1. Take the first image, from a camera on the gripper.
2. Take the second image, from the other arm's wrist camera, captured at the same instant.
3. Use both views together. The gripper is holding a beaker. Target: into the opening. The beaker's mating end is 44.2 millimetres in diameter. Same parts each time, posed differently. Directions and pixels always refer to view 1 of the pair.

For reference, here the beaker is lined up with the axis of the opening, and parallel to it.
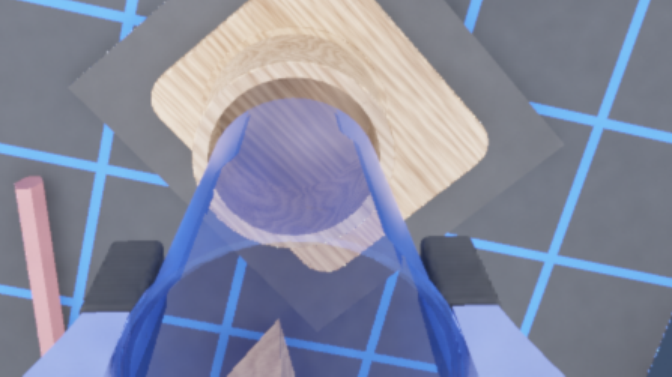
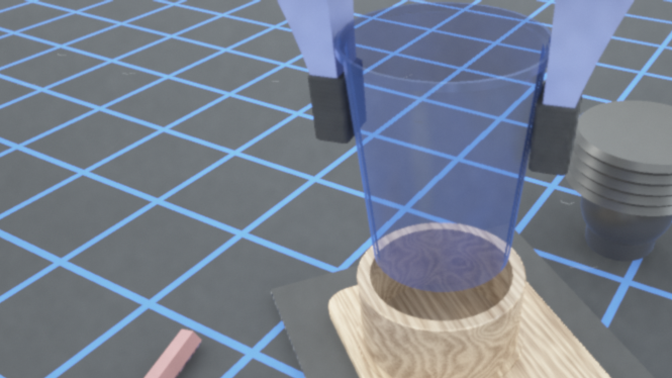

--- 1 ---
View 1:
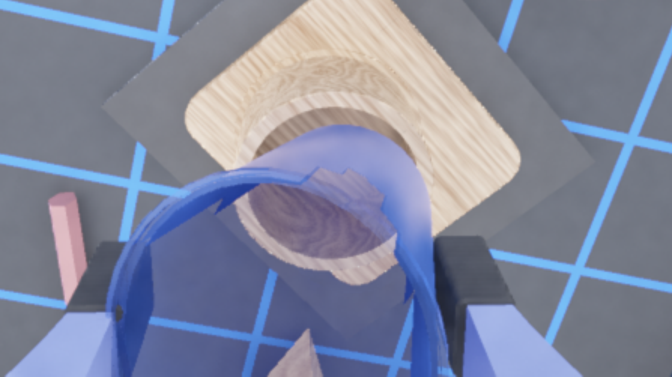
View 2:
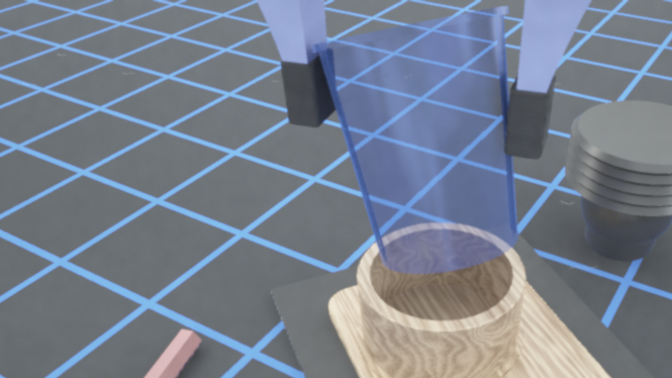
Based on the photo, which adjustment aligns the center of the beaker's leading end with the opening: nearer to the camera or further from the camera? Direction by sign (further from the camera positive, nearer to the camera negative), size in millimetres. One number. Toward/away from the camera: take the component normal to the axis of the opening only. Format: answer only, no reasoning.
-0.4

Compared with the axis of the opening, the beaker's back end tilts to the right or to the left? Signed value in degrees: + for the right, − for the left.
-14

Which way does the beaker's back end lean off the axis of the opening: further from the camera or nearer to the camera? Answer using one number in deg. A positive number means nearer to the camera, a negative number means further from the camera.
17

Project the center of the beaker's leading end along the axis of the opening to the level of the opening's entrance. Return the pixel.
[342, 186]

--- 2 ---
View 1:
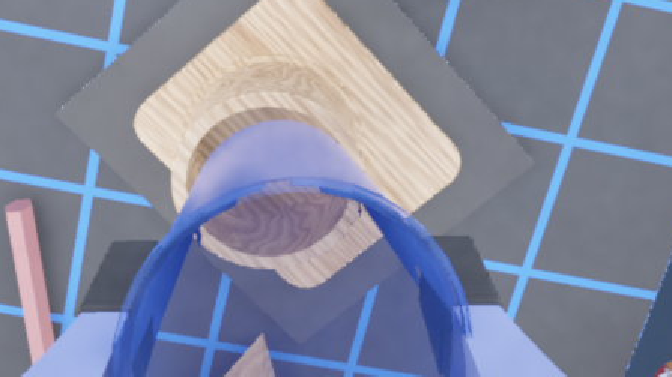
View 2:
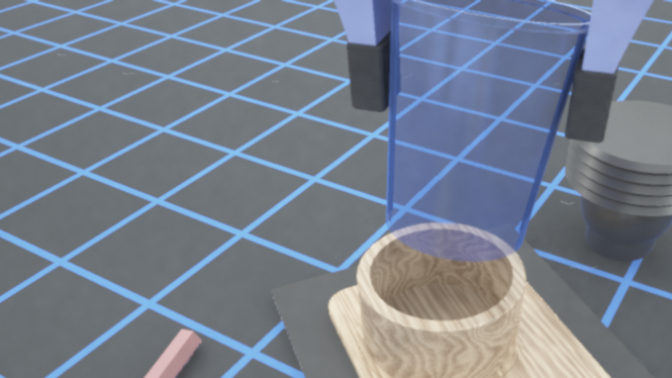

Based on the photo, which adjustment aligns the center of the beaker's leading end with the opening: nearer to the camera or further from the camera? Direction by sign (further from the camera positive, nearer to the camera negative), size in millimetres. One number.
3.8

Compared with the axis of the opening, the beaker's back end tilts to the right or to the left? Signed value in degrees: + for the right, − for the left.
3

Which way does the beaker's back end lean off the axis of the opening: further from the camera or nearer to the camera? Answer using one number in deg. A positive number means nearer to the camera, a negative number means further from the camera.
11

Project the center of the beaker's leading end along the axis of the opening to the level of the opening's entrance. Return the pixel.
[280, 172]

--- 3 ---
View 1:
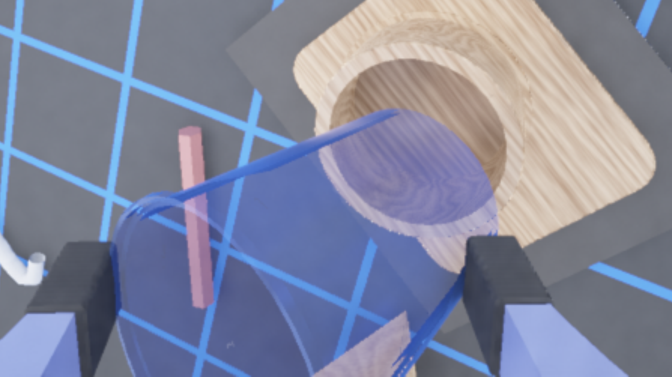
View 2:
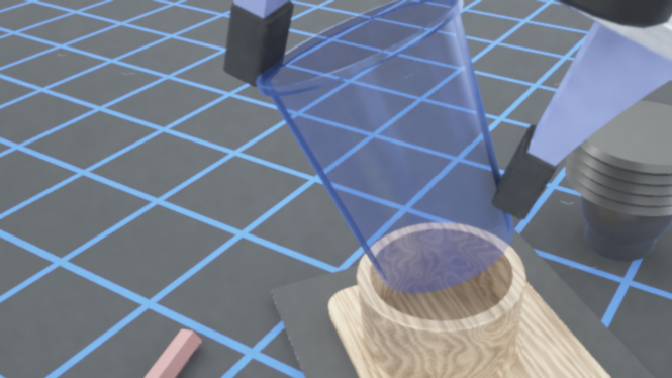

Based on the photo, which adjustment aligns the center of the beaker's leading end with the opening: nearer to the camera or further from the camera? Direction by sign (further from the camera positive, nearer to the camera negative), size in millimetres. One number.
-5.2

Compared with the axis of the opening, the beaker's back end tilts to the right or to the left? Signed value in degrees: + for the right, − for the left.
-20

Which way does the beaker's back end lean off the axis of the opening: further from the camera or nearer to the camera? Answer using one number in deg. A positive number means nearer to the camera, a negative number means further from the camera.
-6

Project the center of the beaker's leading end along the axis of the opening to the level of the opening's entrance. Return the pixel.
[423, 166]

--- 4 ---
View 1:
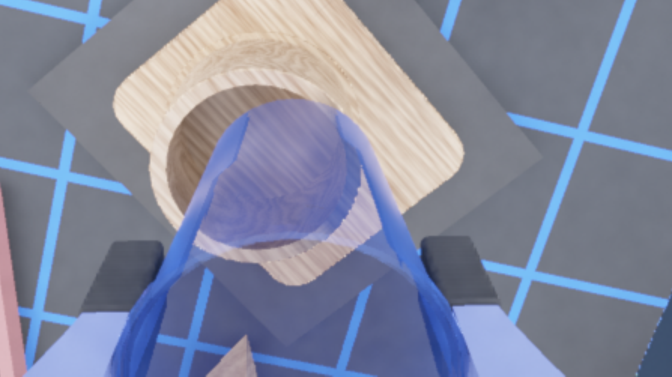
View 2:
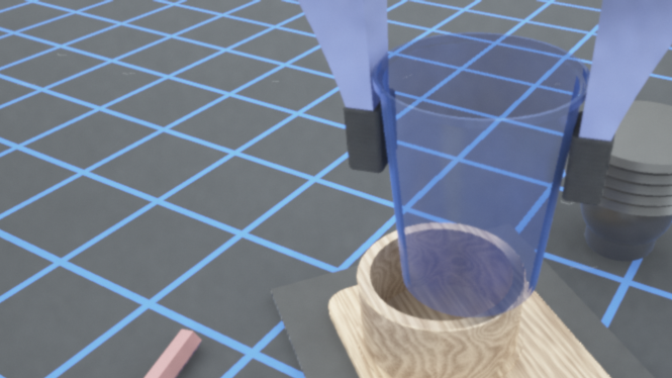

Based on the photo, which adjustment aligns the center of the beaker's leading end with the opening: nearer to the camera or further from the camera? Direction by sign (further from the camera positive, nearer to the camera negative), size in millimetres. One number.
-0.2

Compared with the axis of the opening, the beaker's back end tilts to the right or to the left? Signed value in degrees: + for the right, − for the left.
0

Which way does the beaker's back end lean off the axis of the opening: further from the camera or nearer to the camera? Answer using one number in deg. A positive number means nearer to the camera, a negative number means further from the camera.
0

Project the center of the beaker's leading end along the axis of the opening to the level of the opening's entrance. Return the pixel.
[293, 172]

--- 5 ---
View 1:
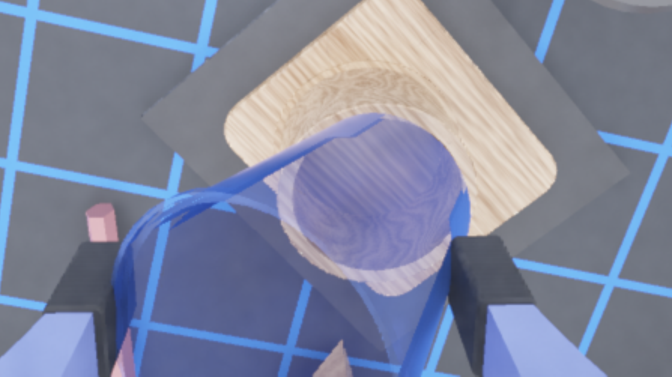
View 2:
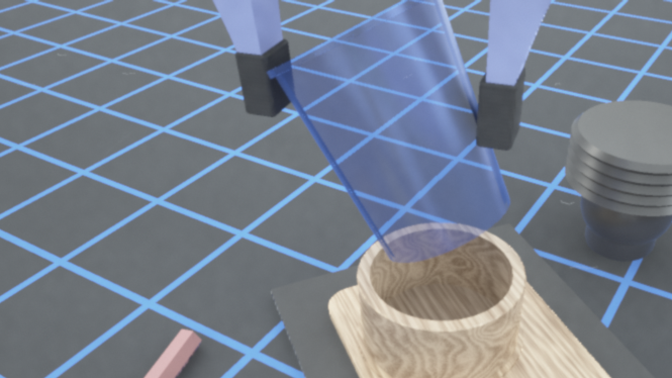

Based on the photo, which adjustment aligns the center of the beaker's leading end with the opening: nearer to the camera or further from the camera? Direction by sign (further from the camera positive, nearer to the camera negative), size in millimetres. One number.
7.9

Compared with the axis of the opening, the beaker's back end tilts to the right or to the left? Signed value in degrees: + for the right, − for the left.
-26

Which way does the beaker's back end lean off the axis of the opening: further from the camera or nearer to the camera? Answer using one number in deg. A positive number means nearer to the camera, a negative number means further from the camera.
14

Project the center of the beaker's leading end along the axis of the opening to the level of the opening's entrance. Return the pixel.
[377, 171]
